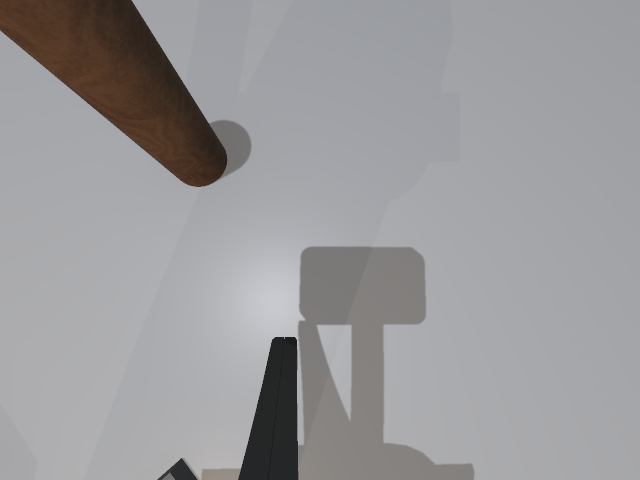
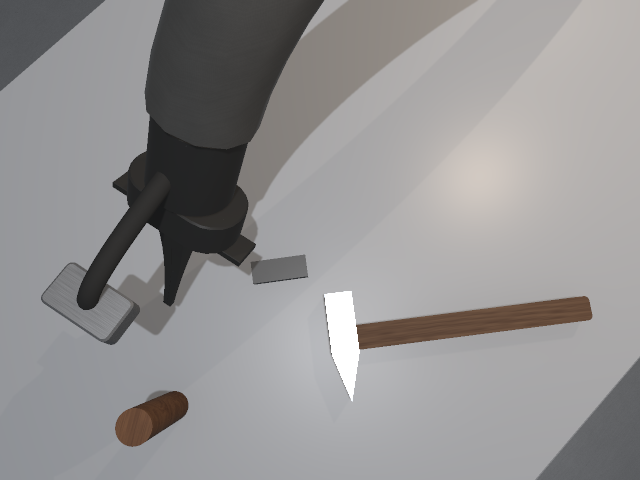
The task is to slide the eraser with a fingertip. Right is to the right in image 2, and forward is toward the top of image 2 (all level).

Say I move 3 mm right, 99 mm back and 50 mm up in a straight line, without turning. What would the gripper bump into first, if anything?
The wooden cylinder
